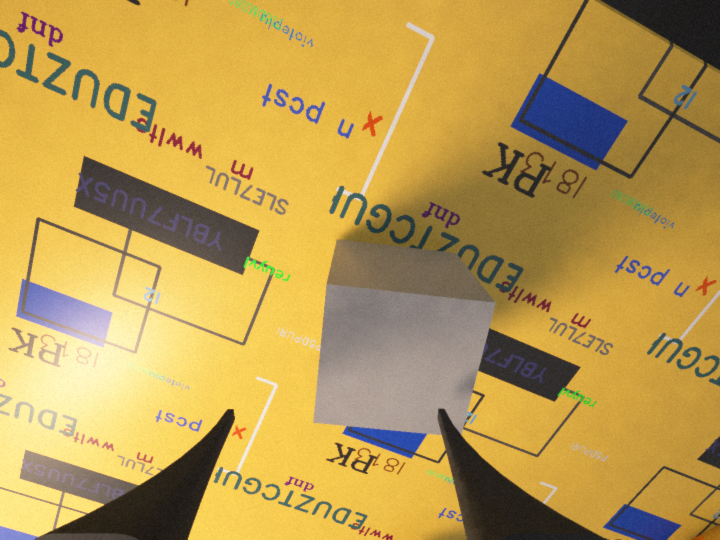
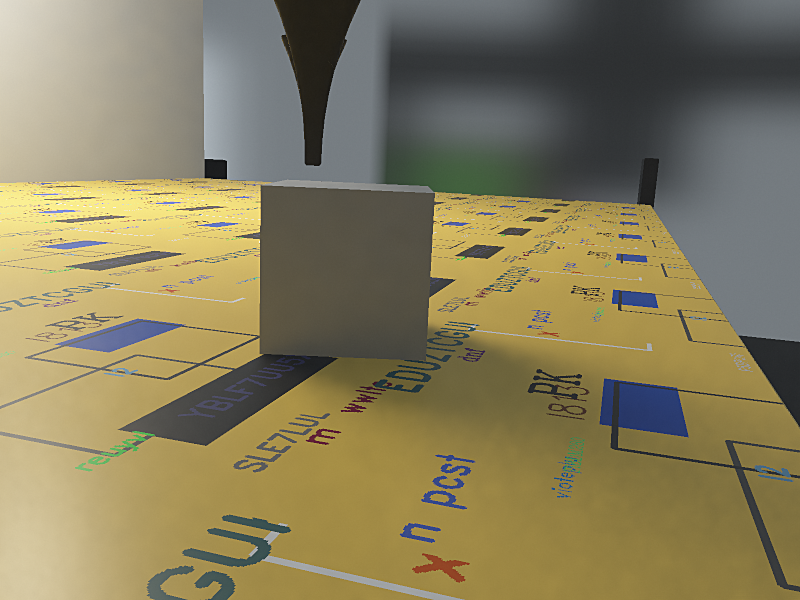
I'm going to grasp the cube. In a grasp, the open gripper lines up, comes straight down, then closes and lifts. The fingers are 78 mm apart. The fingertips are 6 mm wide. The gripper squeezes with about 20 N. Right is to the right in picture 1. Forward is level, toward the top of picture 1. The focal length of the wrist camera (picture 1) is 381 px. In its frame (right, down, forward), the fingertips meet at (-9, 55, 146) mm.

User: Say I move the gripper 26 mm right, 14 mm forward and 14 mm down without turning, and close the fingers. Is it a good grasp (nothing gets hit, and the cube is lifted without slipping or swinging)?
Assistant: Yes.
